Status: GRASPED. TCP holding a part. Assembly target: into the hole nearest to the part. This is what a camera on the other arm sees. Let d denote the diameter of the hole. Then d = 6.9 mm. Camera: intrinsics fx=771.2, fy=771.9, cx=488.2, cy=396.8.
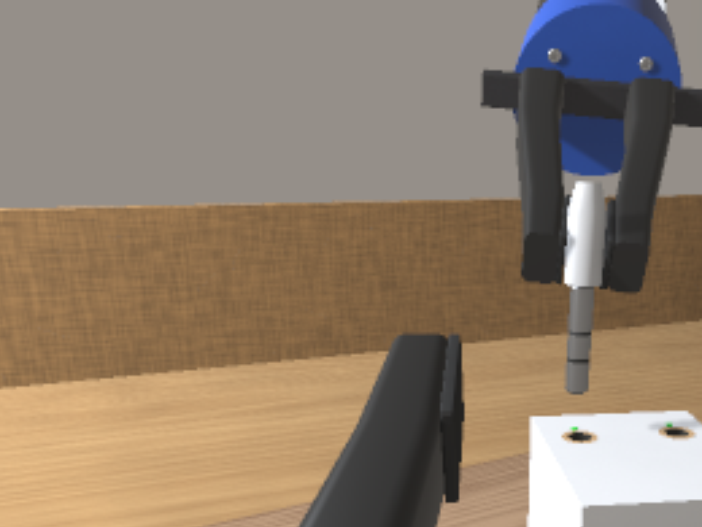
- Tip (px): [576, 392]
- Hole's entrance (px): [579, 437]
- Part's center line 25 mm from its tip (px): [581, 302]
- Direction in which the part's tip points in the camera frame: [-0.02, 0.95, 0.30]
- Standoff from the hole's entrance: 13 mm
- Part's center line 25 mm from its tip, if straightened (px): [580, 302]
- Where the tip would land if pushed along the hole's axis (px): [574, 436]

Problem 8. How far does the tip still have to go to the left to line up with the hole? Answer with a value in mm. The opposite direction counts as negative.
-2
